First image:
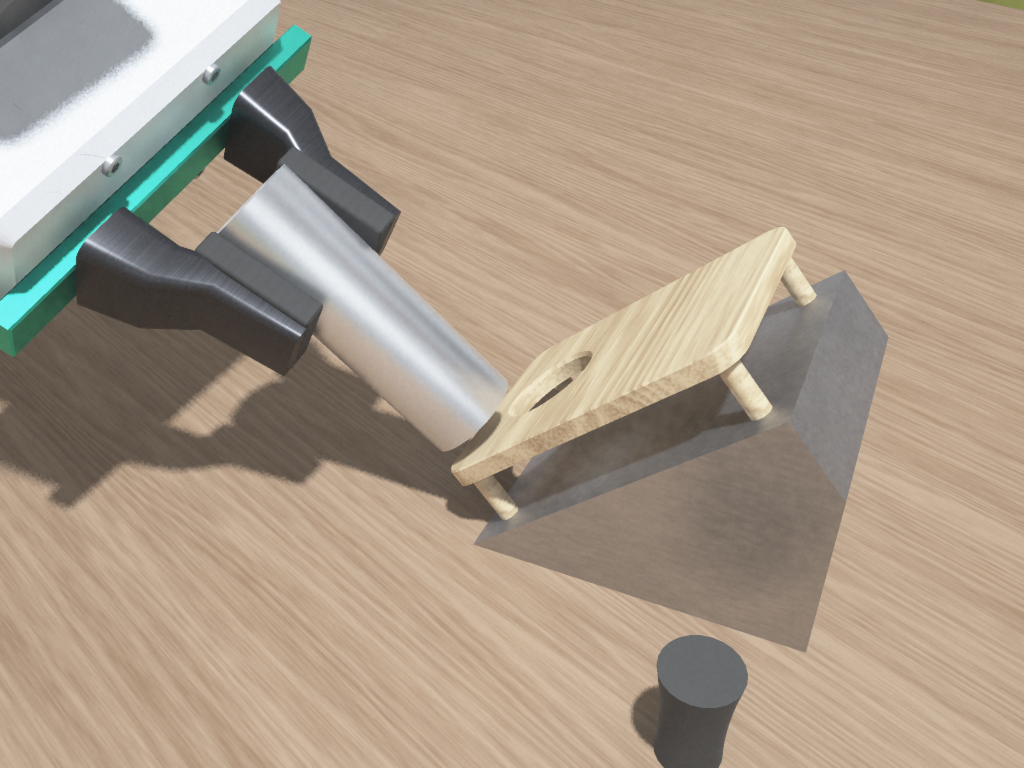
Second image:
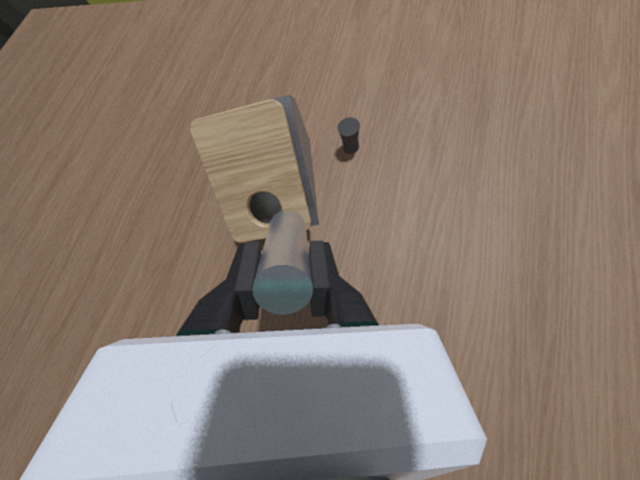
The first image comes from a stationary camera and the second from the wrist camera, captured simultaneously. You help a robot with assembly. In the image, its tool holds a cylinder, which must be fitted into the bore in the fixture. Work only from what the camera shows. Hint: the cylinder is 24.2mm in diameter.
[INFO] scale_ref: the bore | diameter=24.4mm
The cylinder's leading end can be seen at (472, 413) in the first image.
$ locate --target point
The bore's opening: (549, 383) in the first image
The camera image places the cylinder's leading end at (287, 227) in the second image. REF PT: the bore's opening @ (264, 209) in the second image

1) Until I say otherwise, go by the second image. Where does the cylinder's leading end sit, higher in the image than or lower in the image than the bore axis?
Lower
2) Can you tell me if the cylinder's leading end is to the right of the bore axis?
Yes
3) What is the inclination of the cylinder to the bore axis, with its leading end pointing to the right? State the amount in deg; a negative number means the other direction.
-10
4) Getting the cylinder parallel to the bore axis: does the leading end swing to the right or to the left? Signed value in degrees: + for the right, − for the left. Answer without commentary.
10
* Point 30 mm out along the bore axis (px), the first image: (478, 288)
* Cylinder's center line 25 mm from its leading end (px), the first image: (400, 346)
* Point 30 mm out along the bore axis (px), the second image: (249, 224)
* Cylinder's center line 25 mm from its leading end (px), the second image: (286, 242)
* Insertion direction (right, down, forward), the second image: [0.08, -0.41, 0.91]
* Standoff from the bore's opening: 7 mm
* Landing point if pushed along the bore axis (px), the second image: (289, 223)
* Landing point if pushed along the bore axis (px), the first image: (488, 433)
